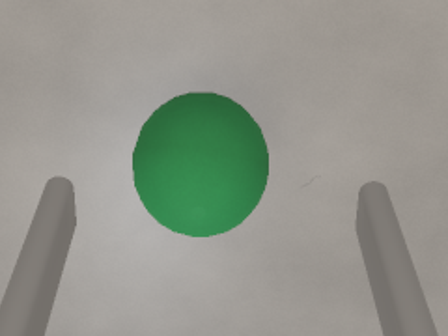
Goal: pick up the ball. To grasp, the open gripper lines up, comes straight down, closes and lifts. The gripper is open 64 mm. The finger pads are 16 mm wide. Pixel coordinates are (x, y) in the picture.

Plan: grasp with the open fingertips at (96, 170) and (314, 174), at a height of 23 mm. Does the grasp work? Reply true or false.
true
